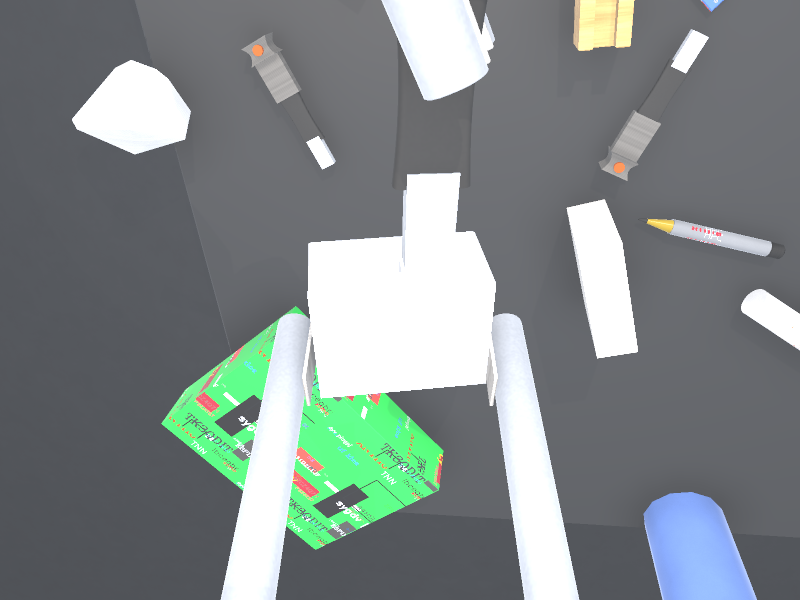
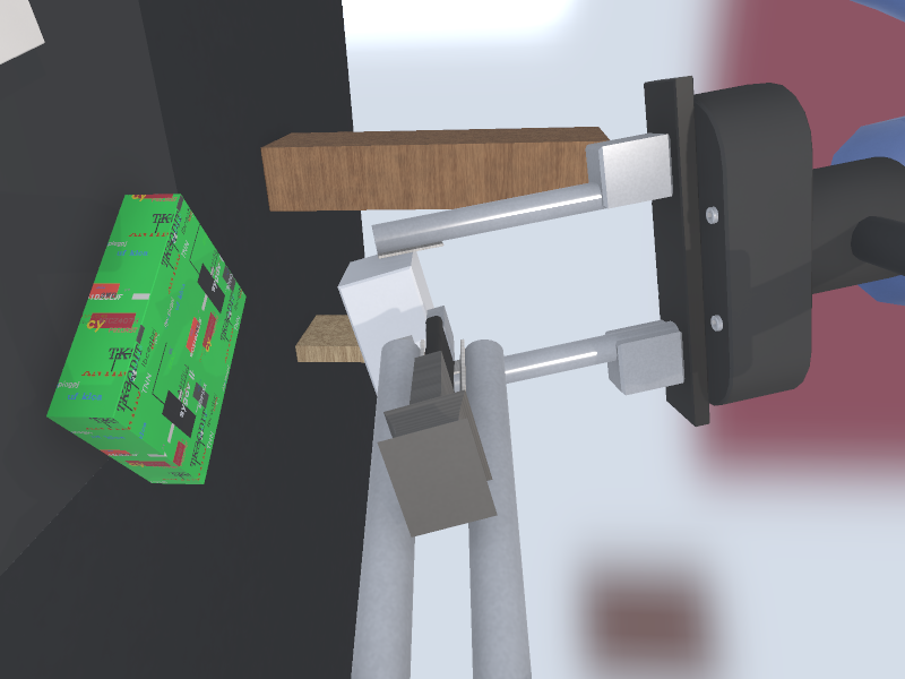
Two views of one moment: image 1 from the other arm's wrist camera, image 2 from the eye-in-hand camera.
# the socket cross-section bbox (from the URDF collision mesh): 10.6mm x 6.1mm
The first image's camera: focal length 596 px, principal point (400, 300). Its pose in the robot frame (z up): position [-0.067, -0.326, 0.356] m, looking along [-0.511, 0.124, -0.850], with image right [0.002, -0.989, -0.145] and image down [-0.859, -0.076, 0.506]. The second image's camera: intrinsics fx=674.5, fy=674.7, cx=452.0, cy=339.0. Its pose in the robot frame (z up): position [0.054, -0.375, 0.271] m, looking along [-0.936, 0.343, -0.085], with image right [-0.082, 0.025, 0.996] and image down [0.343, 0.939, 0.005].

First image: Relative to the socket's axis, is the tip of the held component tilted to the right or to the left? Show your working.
Tip at (426, 263)
30 mm back along its center line: (434, 111)
If it were straight, that would be at (429, 111)
The difference has a component of 5.8 px to the right
At about 6.01 px/mm, that's 5.8 / 6.01 = 1.0 mm
Its tail end leans asin(1.0 / 30) = 2° that way, so its tip points to the left
Answer: Left
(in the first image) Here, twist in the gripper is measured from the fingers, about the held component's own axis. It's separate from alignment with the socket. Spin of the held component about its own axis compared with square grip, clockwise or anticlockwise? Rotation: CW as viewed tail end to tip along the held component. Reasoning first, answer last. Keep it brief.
Across its tip, its midline runs from (404, 264) to (448, 262)
Square in the fingers, that would run from (404, 260) to (449, 265)
So it's rolled about 17° anticlockwise
Answer: Anticlockwise
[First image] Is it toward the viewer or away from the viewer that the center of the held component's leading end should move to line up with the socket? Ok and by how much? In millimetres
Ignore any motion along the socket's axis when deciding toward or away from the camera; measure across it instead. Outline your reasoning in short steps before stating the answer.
The first image: tip at (426, 263), socket at (376, 266)
The second image: tip at (440, 322), socket at (407, 354)
Let g be the gap along the axis, d the offset away from the first image's camera, and s the offset to the right in the first image
s ≈ 10.5 mm
In the first image it looks 0.2 mm out along the axis: 0.83 g + 0.55 d - 0.03 s = 0.2
In the second image it looks 8.2 mm across the axis (right is positive): -0.95 d - 0.3 s = 8.2
Solving: g = 8.5 mm, d = -11.9 mm
Answer: 11.9 mm away
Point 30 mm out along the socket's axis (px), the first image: (370, 134)
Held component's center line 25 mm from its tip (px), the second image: (440, 353)
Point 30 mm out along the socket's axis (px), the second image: (402, 397)
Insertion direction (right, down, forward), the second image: [-0.02, -0.34, 0.94]
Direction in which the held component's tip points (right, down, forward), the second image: [-0.01, -0.31, 0.95]
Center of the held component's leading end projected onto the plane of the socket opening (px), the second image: (440, 313)
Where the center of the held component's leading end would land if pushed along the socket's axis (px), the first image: (426, 297)
